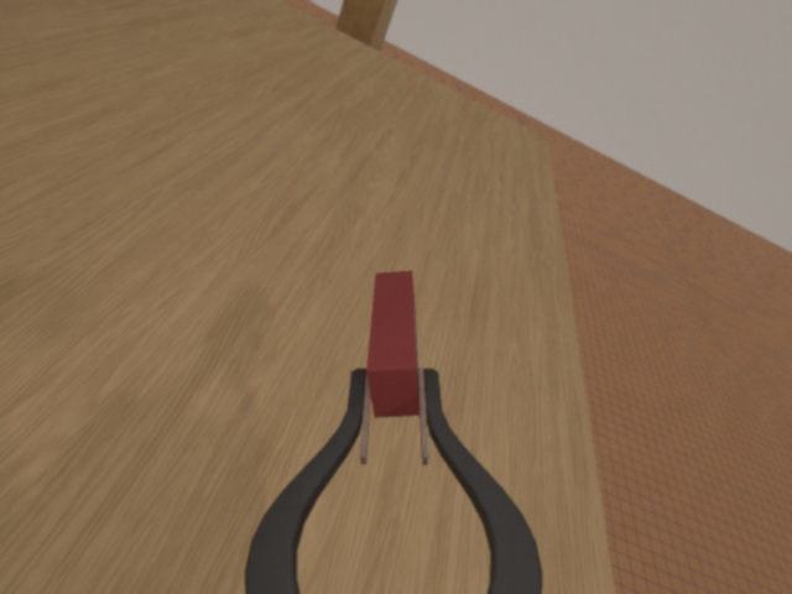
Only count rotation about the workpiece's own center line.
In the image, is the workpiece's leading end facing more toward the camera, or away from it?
Away

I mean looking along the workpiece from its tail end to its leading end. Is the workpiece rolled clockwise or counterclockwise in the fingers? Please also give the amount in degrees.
Counterclockwise, 5°
